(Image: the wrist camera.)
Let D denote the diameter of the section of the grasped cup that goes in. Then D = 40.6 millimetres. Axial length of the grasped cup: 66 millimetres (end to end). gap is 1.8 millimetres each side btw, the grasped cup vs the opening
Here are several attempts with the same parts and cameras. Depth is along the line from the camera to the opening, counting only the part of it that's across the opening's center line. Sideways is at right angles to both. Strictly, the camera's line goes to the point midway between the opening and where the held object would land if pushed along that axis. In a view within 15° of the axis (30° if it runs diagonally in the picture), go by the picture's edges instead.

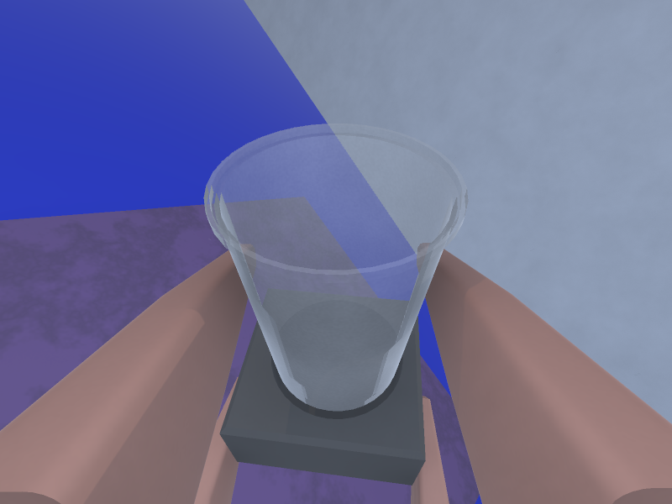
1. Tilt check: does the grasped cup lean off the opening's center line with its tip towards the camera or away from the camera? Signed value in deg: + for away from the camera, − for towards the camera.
0
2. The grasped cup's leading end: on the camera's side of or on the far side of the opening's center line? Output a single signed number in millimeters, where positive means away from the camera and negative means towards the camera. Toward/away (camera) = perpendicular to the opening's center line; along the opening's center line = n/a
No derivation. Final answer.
0.0
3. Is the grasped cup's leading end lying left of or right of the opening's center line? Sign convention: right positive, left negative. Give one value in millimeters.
0.0

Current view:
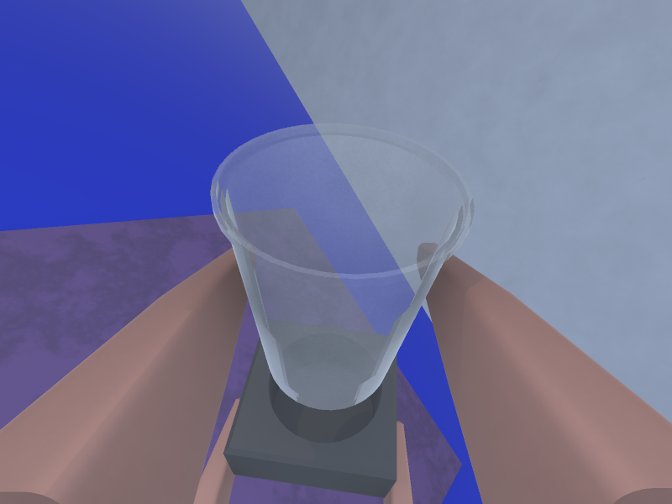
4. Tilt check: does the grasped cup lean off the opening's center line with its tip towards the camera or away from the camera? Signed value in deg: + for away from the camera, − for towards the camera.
0
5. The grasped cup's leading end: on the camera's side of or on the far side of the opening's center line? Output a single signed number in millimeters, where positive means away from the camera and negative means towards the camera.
-1.0

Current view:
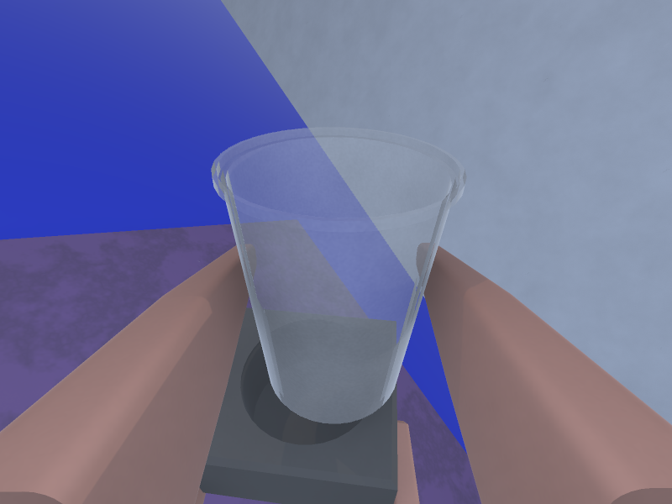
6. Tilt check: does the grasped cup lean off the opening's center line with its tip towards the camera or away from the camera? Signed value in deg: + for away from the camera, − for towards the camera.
-6
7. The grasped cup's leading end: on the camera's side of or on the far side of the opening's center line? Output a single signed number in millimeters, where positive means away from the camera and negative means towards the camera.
+0.4
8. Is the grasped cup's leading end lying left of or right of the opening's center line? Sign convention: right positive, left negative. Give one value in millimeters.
+7.8

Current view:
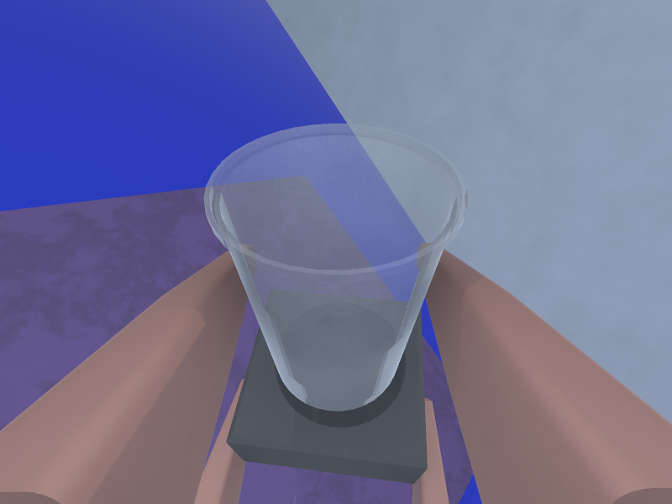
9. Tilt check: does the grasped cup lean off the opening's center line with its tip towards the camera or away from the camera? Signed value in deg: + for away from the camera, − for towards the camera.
-5
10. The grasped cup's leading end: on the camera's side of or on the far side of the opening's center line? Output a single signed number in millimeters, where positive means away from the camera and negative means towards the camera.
+1.4
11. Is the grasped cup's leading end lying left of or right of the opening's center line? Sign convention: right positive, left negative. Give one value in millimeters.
-1.1

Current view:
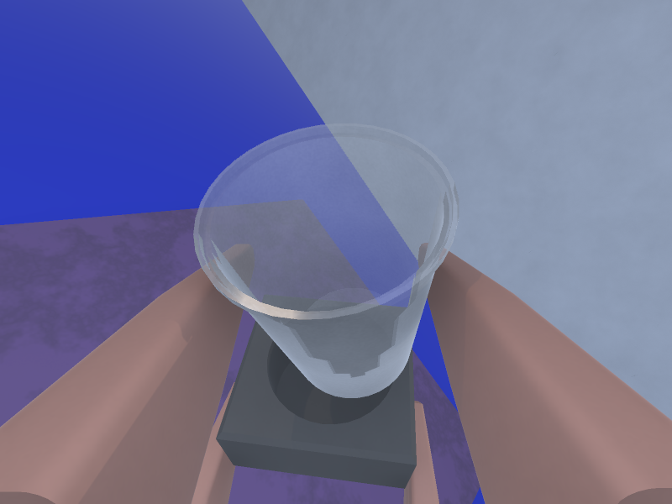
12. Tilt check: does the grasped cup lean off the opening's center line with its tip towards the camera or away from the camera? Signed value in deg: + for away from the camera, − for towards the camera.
+9
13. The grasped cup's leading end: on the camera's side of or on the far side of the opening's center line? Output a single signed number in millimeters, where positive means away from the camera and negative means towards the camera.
+5.5
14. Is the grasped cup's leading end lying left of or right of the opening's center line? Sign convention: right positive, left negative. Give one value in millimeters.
+6.9

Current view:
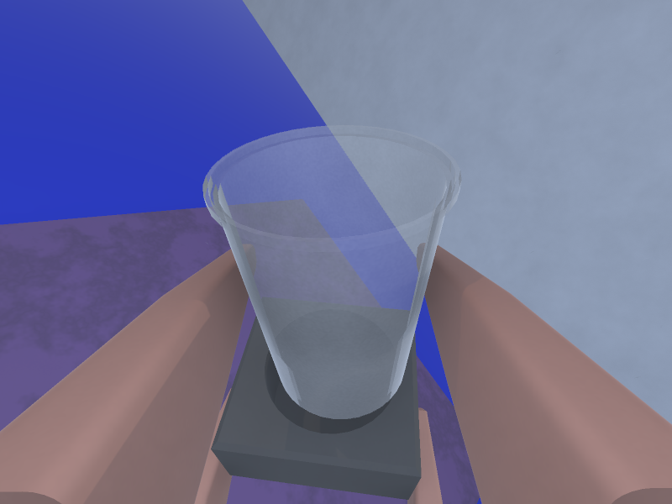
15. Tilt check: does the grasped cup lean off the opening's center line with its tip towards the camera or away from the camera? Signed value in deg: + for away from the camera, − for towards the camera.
-6
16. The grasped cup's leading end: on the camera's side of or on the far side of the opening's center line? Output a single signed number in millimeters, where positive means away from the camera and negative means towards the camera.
+0.1
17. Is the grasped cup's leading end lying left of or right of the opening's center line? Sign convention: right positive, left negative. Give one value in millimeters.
+3.2

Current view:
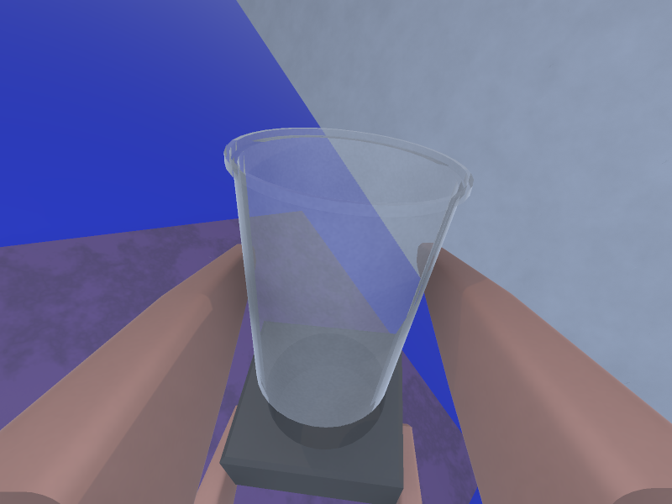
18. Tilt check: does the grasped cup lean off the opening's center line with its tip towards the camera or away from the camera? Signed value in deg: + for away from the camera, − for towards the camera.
-13
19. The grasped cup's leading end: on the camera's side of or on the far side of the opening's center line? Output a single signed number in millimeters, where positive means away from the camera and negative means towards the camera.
-5.7
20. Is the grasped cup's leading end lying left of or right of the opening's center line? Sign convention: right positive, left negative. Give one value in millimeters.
-0.8

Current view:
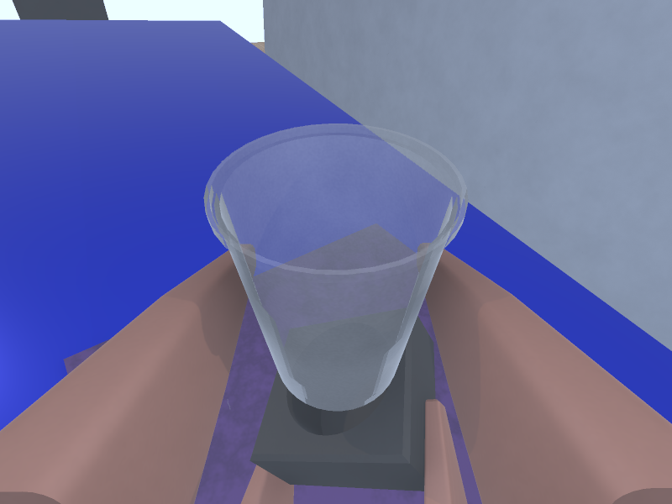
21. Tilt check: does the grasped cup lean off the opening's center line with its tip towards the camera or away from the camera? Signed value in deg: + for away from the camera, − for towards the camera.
+21
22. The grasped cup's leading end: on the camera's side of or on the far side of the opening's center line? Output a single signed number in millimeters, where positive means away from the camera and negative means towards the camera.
-6.4
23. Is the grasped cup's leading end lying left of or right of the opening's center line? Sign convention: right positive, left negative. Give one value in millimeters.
+5.3
